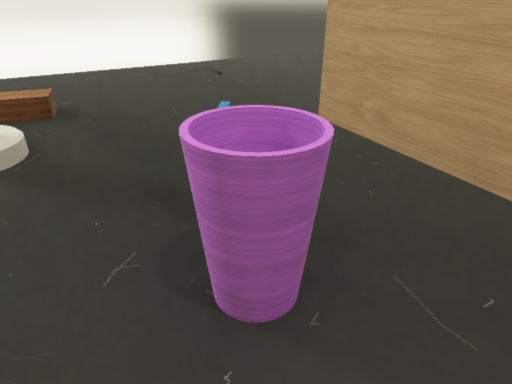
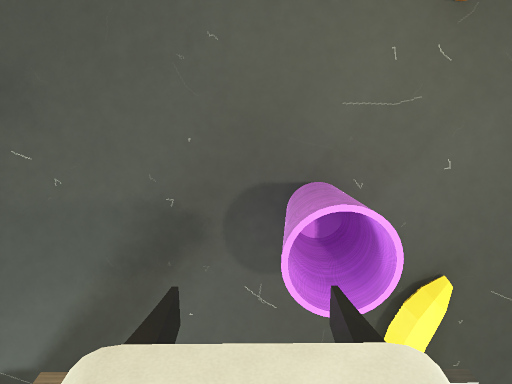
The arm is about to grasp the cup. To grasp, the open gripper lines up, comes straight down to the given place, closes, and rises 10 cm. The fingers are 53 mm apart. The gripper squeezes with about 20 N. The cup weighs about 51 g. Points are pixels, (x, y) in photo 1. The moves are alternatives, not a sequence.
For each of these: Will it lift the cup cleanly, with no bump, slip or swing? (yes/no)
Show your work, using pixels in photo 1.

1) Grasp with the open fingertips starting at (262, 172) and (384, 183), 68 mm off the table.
Way in: clear.
The fingers overlap it by 22 mm from their tips.
Width at the pads: 7 mm
Once gripped, the pads press on it about 5° from head-on.
Weight: about 51 g
Center of mass: (256, 220), 28 mm horizontally from the middle of where it's gripped
The pads can hold that.
Answer: yes

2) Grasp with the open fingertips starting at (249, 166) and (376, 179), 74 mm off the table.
Way in: clear.
The fingers overlap it by 17 mm from their tips.
Width at the pads: 6 mm
Once gripped, the pads press on it about 10° from head-on.
Weight: about 51 g
Center of mass: (256, 220), 29 mm horizontally from the middle of where it's gripped
The pads can hold that.
Answer: yes

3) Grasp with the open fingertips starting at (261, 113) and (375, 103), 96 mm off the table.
Way in: clear.
Between the pads: nothing. They close 6 mm short of it.
Answer: no

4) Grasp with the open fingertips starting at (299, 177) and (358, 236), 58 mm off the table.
Way in: a finger hits the cup at (300, 112).
Answer: no

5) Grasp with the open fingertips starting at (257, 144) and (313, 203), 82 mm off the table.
Way in: clear.
The fingers overlap it by 8 mm from their tips.
Width at the pads: 5 mm
Once gripped, the pads press on it about 5° from head-on.
Weight: about 51 g
Center of mass: (256, 220), 29 mm horizontally from the middle of where it's gripped
The pads can hold that.
Answer: yes

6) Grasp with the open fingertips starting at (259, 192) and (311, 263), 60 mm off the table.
Way in: clear.
The fingers overlap it by 31 mm from their tips.
Width at the pads: 8 mm
Once gripped, the pads press on it about 5° from head-on.
Weight: about 51 g
Center of mass: (256, 220), 28 mm horizontally from the middle of where it's gripped
The pads can hold that.
Answer: yes

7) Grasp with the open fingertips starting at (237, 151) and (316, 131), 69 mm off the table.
Way in: a finger hits the cup at (226, 107).
Answer: no

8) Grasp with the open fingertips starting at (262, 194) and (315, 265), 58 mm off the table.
Way in: clear.
The fingers overlap it by 33 mm from their tips.
Width at the pads: 8 mm
Once gripped, the pads press on it head-on.
Weight: about 51 g
Center of mass: (256, 220), 28 mm horizontally from the middle of where it's gripped
The pads can hold that.
Answer: yes
